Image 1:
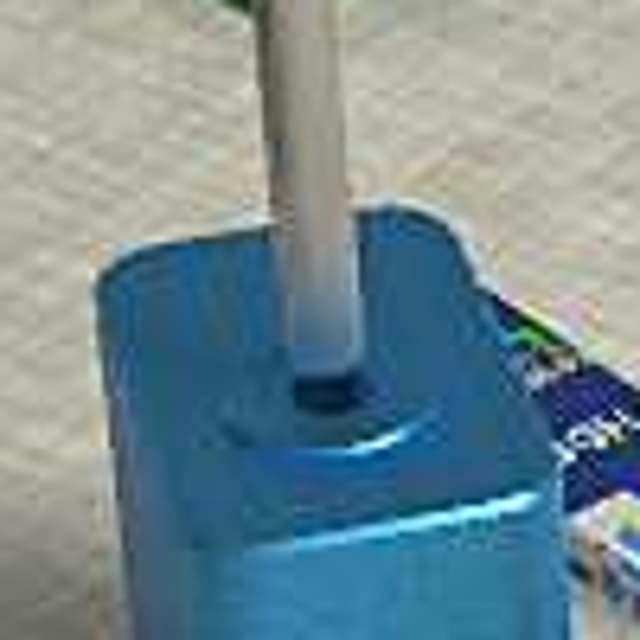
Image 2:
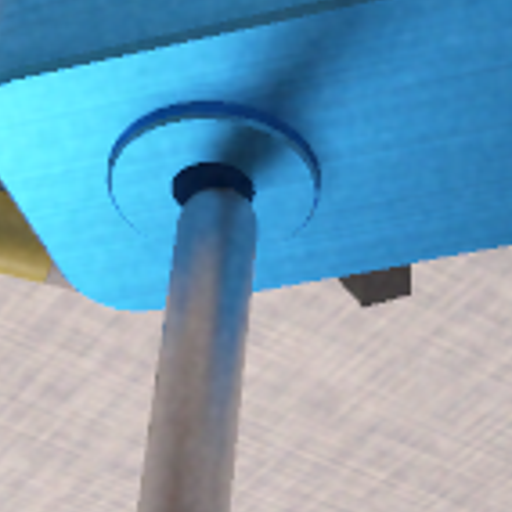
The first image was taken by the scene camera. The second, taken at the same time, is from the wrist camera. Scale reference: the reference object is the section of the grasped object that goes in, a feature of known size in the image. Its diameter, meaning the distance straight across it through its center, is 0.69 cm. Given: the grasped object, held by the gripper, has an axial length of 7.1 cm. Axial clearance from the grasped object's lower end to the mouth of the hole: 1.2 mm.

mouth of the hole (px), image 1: x=331, y=391
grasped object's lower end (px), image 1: x=326, y=374
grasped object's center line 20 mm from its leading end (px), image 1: x=308, y=174
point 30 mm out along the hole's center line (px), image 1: x=305, y=85
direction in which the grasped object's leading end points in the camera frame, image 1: [0.04, 0.83, 0.55]
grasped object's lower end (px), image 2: x=221, y=198
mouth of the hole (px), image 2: x=212, y=190
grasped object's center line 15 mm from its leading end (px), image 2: x=204, y=338
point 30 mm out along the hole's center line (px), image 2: x=182, y=490
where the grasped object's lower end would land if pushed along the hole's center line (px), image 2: x=222, y=187
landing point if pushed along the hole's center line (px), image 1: x=327, y=386
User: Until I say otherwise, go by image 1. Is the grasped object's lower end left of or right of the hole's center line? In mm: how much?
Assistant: 0.3 mm left
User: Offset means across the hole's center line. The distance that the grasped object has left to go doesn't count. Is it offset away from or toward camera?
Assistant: Away
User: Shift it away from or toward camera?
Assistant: Toward
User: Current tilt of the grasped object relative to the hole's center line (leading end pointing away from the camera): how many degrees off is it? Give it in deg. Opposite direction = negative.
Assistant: 0.9
